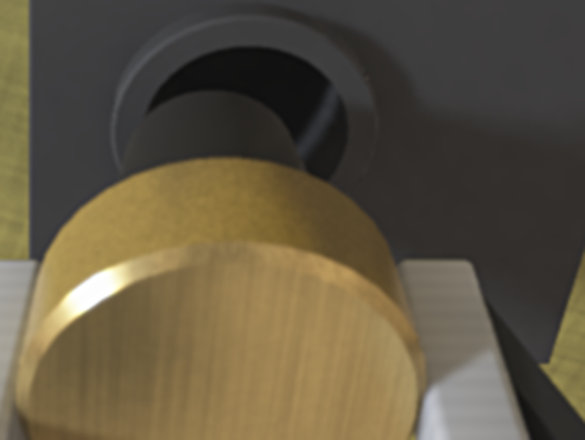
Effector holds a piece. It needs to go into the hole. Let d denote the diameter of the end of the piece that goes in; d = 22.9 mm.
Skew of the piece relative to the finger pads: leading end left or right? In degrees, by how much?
2° left

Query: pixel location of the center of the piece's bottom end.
[210, 163]

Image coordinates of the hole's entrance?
[245, 136]

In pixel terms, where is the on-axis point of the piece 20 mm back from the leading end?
[217, 301]

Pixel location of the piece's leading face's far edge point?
[217, 229]

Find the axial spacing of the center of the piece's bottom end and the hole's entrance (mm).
3.3

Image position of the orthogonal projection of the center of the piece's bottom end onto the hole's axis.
[247, 154]

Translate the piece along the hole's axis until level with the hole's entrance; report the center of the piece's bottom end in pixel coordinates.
[209, 145]
